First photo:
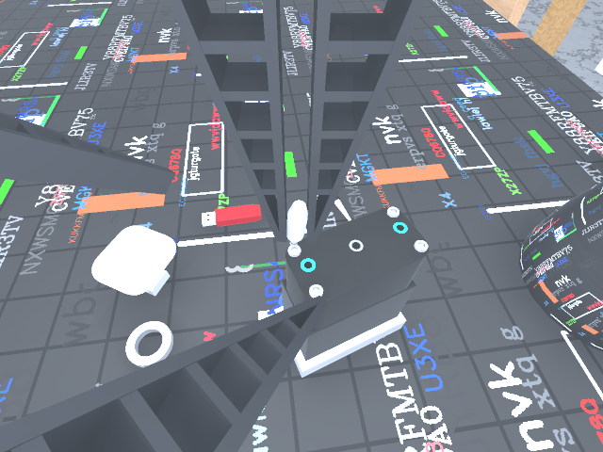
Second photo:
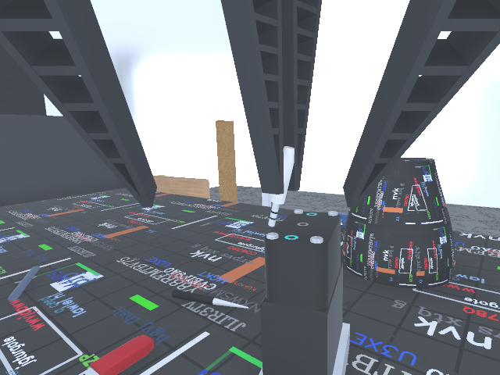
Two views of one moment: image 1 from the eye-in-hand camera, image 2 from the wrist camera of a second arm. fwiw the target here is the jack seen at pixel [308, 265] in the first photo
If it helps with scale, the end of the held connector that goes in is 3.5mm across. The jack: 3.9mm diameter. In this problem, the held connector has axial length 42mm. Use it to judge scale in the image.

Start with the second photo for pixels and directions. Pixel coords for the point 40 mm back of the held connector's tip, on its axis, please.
(288, 152)
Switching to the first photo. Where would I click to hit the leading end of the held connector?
(293, 243)
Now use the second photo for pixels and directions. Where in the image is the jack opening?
(291, 237)
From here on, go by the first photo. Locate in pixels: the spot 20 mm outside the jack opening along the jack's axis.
(309, 241)
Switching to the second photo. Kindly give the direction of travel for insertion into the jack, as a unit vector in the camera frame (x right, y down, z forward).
[0.04, 0.99, 0.15]
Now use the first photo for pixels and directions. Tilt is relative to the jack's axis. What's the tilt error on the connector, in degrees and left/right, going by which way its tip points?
4° left
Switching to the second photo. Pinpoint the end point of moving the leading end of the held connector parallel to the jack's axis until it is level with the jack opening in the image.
(271, 237)
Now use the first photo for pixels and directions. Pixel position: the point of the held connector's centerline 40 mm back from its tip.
(298, 209)
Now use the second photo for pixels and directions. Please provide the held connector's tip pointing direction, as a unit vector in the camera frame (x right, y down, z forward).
[-0.19, 0.93, 0.31]
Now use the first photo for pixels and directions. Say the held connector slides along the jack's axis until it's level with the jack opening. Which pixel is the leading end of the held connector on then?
(293, 250)
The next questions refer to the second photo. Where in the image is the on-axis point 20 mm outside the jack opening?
(290, 199)
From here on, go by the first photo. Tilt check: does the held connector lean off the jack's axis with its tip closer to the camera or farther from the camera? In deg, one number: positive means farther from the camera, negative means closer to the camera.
16
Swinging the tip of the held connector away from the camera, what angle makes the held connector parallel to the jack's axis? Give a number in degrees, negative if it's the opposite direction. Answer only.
-16
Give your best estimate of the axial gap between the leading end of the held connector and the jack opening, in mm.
6 mm
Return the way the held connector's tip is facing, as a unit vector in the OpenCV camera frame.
[-0.05, 0.37, 0.93]
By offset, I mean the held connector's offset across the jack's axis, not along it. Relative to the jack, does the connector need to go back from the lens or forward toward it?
Forward toward the lens, 8 mm.
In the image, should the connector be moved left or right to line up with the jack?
Right
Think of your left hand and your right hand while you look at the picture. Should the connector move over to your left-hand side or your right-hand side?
It should move over to the right-hand side.
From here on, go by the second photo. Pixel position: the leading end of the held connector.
(271, 225)
